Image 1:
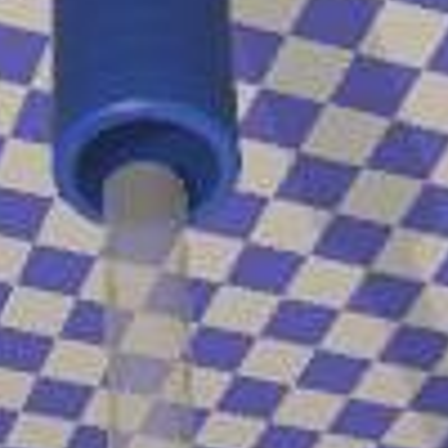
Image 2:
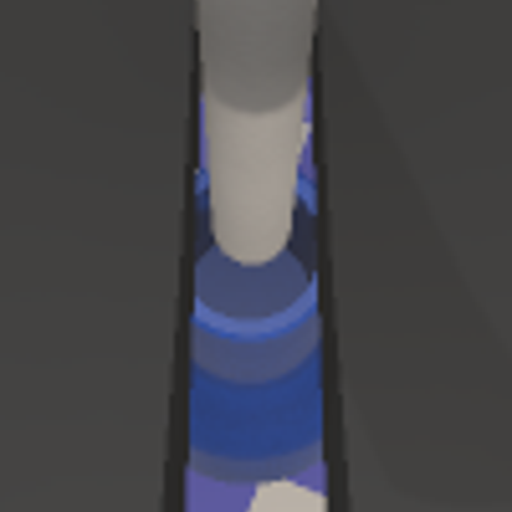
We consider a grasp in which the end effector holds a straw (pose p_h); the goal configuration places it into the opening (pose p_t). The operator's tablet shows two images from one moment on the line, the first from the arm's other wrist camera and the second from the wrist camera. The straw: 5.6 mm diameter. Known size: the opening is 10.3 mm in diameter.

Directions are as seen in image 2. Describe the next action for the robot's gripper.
It's lined up and straight, so slide it straight in.
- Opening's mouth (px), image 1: [146, 172]
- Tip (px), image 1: [144, 190]
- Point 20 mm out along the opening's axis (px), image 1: [154, 400]
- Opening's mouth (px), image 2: [248, 246]
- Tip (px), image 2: [251, 224]
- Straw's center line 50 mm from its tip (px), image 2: [255, 75]
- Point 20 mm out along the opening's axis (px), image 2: [248, 200]
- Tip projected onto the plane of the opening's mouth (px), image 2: [251, 224]
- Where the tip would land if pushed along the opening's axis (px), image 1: [144, 188]
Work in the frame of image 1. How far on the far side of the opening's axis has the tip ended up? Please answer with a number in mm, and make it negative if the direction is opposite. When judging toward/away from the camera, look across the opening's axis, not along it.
1.6
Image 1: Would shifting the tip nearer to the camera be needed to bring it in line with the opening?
Yes
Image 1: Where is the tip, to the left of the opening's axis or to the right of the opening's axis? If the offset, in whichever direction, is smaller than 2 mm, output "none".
none
